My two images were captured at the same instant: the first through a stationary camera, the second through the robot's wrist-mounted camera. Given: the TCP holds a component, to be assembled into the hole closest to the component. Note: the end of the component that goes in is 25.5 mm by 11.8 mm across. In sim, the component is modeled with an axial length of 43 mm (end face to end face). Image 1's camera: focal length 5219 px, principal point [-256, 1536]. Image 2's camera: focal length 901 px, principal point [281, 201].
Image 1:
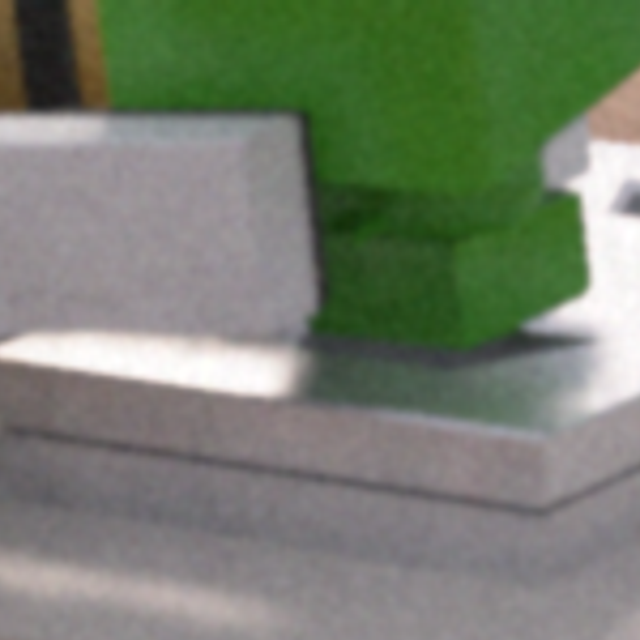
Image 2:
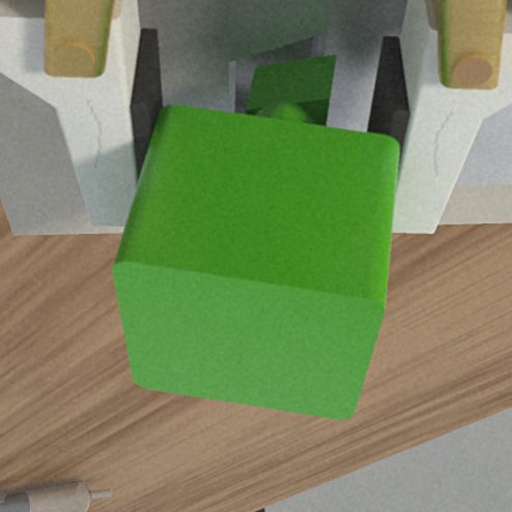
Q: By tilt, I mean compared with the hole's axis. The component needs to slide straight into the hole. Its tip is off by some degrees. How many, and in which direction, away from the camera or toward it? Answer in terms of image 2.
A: 2.4 degrees, away from the camera.
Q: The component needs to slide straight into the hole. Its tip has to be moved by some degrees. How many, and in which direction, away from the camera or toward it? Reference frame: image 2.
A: 2.4 degrees, toward the camera.
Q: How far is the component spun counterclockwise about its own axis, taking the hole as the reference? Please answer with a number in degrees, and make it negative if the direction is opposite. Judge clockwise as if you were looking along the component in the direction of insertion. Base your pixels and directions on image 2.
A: 0.0
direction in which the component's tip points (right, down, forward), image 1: [0.19, 0.80, 0.57]
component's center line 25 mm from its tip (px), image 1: [386, 20]
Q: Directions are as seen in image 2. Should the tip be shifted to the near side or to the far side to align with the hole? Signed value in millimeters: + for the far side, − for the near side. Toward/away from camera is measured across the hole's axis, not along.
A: 0
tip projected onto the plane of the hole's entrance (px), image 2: [290, 97]
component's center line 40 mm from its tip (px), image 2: [248, 329]
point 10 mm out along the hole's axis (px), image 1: [411, 215]
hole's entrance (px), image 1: [410, 338]
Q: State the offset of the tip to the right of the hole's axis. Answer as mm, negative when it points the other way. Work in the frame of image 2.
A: 3
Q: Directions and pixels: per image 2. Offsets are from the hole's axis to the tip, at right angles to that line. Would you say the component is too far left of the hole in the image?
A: No
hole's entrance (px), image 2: [273, 99]
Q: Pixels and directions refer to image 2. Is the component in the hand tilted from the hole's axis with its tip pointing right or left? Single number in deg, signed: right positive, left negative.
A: 12.0
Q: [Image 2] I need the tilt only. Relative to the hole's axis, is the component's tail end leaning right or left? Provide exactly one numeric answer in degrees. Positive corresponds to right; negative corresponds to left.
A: -12.0
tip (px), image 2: [291, 104]
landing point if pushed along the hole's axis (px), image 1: [423, 330]
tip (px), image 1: [423, 313]
